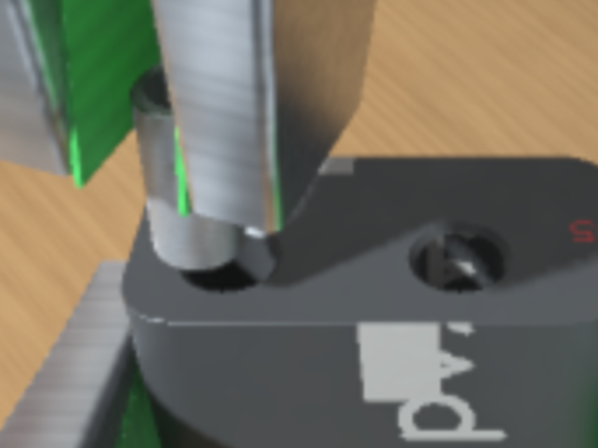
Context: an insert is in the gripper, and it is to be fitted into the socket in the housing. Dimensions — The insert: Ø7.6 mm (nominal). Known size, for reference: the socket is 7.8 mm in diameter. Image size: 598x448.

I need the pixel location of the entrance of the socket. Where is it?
[230, 256]
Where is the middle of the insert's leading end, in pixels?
[200, 237]
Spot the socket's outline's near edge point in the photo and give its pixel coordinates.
[236, 286]
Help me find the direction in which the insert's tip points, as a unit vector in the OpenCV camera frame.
[-0.05, 0.75, 0.66]
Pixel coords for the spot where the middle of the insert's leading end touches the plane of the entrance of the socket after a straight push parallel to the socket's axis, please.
[210, 290]
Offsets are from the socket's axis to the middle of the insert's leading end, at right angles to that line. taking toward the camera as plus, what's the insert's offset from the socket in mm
+3.8 mm
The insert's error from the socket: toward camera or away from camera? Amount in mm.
Toward camera, 3.8 mm.
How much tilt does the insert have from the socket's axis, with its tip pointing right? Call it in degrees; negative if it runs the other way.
-3
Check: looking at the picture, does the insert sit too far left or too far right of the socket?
Too far left
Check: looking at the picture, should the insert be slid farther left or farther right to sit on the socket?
Farther right
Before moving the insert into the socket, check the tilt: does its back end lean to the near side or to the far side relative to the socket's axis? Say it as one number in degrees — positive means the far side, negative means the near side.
-2
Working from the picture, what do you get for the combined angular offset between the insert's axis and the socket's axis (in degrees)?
3
